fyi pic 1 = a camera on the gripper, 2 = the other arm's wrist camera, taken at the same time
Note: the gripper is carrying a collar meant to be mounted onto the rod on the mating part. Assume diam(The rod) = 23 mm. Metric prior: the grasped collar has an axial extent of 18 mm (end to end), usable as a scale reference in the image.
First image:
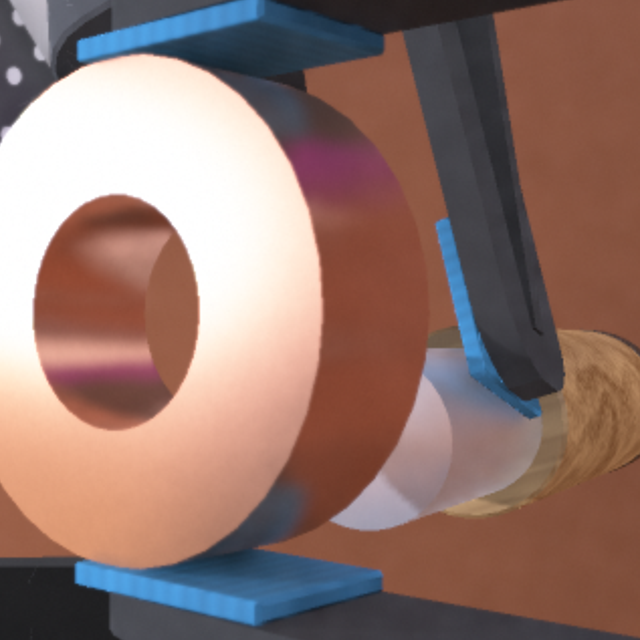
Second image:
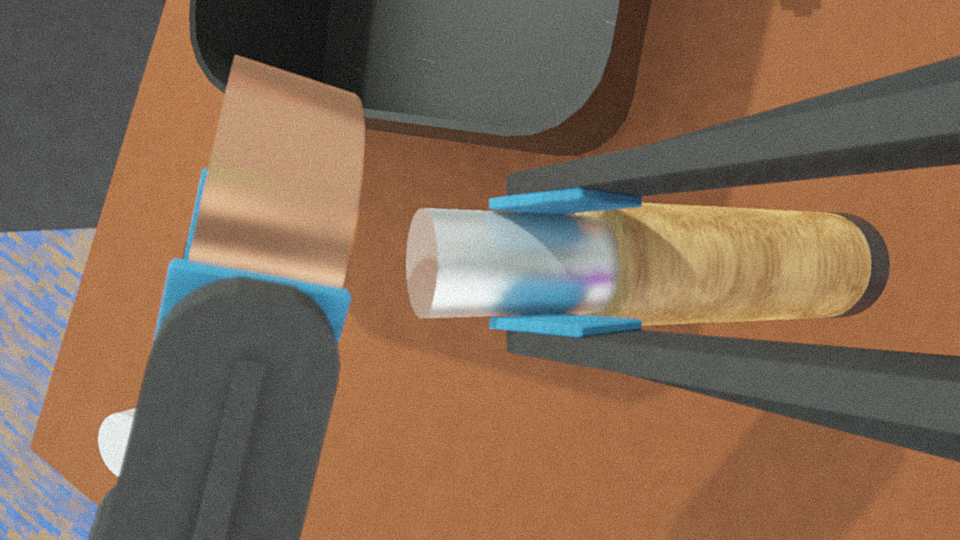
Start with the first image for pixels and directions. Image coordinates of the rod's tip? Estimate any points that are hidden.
(361, 439)

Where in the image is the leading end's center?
(222, 313)

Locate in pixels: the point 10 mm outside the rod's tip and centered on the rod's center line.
(329, 444)

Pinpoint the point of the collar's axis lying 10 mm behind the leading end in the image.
(163, 312)

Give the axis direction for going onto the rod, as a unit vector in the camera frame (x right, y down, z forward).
[0.58, 0.02, 0.82]

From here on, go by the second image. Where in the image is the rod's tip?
(420, 263)

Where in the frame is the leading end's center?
(316, 251)

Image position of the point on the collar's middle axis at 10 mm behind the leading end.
(253, 238)

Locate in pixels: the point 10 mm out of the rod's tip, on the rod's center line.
(373, 263)

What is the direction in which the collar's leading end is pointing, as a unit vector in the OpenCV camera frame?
[0.88, 0.19, 0.43]

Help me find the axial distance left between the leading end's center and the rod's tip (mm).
23

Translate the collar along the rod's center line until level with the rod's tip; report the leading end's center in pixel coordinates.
(447, 252)

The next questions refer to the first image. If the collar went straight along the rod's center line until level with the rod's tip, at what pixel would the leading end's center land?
(308, 317)

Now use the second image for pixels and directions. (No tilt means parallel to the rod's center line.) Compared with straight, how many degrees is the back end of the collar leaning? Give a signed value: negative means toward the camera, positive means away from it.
-3°

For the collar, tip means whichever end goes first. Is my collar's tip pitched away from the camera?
Yes.

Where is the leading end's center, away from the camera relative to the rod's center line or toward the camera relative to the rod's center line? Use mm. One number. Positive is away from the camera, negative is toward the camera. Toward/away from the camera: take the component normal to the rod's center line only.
-17
